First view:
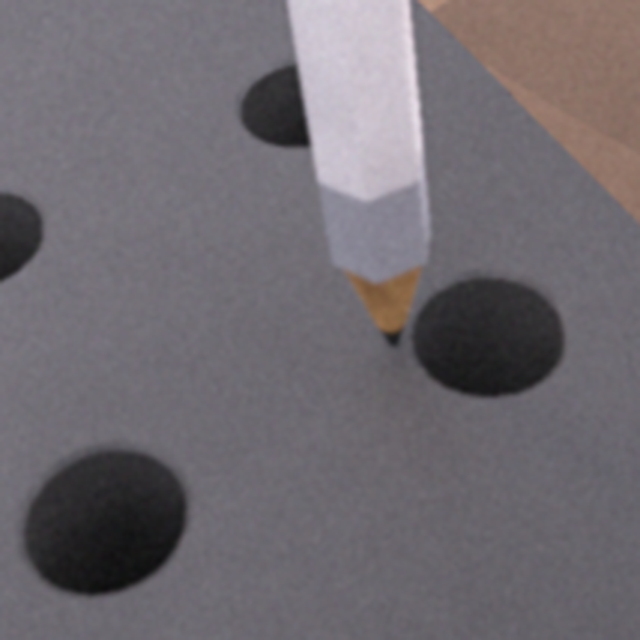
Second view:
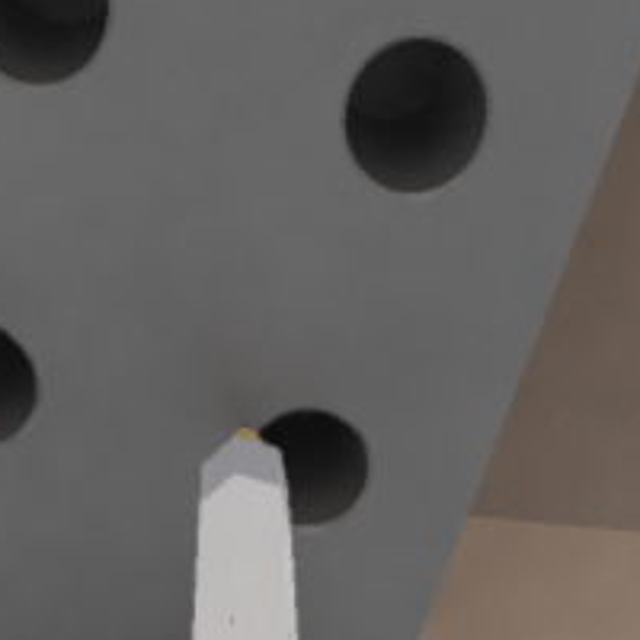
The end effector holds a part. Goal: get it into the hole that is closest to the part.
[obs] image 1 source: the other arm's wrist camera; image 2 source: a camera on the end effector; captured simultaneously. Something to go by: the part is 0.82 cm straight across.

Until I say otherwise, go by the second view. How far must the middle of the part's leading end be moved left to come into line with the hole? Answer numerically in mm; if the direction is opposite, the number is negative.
-5.9

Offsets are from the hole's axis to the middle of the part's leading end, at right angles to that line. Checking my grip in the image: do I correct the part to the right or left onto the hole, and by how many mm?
Right, 5.9 mm

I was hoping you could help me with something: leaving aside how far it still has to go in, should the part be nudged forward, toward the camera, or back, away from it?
back

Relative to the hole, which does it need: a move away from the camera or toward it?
away

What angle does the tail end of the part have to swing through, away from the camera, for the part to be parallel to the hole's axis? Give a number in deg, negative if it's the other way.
2

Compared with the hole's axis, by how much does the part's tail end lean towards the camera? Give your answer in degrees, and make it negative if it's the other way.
2
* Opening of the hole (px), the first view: [487, 331]
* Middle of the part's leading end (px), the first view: [394, 343]
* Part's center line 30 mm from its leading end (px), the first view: [356, 56]
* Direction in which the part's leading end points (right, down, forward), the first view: [0.12, 0.72, 0.68]
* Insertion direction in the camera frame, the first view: [0.10, 0.71, 0.69]
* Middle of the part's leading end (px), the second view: [244, 428]
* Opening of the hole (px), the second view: [306, 471]
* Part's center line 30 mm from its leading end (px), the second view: [245, 566]
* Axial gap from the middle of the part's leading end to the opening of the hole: 0.2 mm
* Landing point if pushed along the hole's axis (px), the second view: [244, 428]
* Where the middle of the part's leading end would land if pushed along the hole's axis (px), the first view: [394, 344]
